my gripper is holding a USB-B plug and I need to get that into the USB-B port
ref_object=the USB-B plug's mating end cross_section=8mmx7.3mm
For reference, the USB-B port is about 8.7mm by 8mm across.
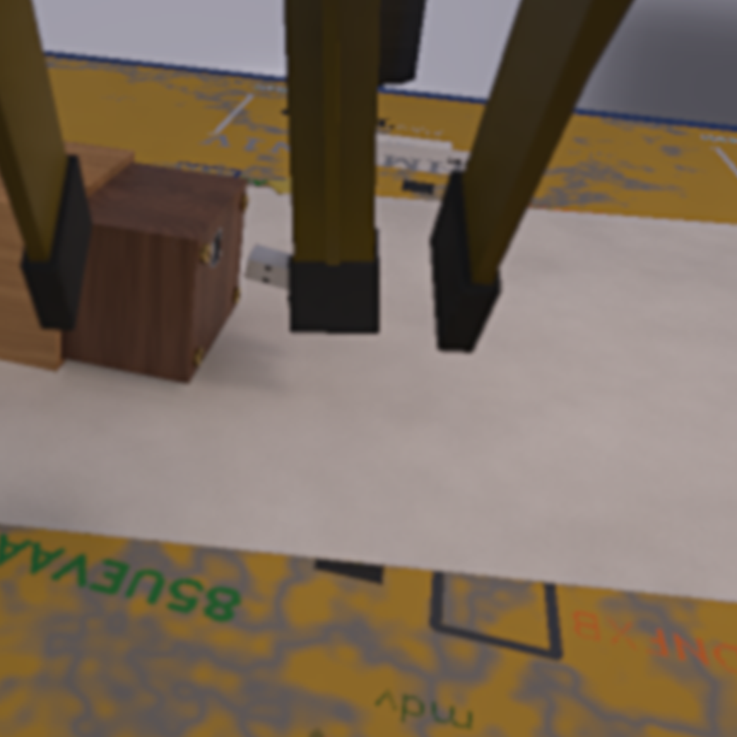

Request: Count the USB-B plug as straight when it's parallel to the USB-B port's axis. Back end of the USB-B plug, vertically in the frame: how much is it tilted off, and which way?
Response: 6°, down
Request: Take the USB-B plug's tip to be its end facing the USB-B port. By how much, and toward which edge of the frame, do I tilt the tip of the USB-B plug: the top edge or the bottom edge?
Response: 6° toward the bottom edge
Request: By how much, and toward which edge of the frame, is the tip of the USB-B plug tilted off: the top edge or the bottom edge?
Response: 6° toward the top edge
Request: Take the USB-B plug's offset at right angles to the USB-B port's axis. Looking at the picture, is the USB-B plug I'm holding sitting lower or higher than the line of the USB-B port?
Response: lower
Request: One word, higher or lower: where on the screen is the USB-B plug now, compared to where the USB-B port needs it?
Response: lower
